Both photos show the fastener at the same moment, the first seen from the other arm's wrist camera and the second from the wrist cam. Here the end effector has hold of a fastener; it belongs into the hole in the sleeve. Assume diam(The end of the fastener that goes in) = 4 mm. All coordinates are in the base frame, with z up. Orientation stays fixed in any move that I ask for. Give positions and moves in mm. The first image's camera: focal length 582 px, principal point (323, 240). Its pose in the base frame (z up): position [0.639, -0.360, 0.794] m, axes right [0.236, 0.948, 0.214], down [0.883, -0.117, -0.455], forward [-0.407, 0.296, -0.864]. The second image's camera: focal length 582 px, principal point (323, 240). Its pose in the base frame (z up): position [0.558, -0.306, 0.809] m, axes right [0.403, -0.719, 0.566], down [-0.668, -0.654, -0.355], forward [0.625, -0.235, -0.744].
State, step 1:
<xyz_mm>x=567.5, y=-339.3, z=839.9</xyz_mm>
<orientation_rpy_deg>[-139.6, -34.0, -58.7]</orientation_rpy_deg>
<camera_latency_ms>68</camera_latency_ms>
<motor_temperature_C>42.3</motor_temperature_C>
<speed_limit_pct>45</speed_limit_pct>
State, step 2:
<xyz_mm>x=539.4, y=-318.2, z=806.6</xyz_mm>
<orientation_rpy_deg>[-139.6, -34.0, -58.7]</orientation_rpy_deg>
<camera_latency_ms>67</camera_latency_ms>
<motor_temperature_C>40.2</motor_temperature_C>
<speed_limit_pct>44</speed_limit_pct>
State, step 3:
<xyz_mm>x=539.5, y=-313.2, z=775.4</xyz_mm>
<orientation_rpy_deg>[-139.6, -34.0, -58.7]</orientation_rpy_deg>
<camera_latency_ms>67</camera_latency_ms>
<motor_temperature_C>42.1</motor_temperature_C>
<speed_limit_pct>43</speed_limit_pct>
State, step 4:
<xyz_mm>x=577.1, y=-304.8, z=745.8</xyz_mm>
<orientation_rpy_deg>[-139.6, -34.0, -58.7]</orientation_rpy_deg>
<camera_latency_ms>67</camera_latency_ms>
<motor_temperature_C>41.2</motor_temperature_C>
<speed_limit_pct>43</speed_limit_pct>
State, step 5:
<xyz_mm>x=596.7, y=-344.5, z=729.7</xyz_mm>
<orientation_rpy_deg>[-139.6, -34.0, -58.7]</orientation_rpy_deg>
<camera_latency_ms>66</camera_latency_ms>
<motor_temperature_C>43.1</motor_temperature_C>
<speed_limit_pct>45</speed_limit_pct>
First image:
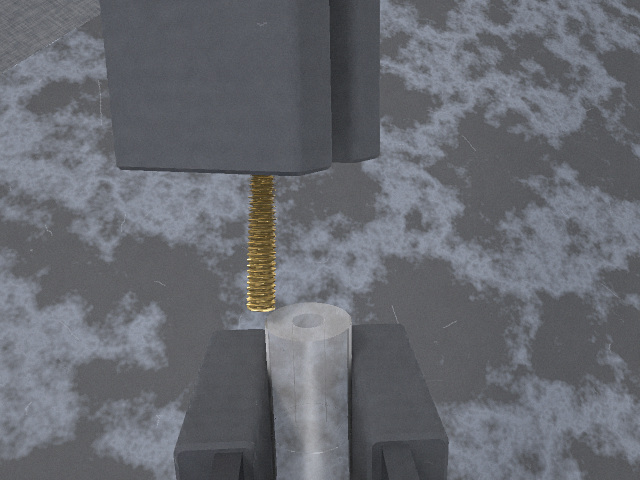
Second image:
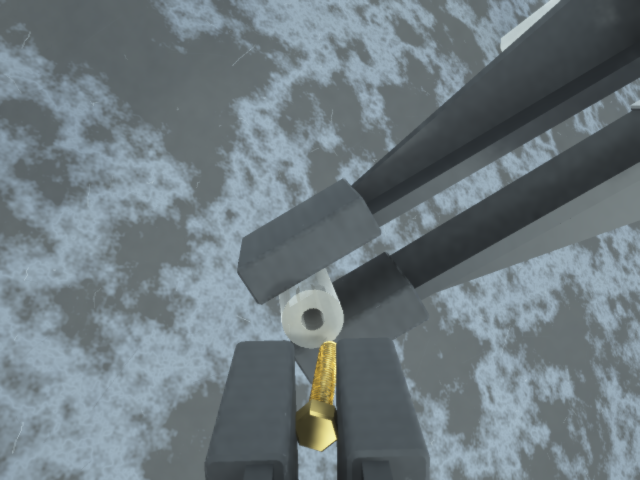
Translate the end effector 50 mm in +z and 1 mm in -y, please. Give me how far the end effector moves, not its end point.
x=0.0, y=-1.0, z=50.0

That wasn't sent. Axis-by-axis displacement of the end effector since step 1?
x=29.2, y=-5.2, z=-110.2

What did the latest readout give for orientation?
[-139.6, -34.0, -58.7]
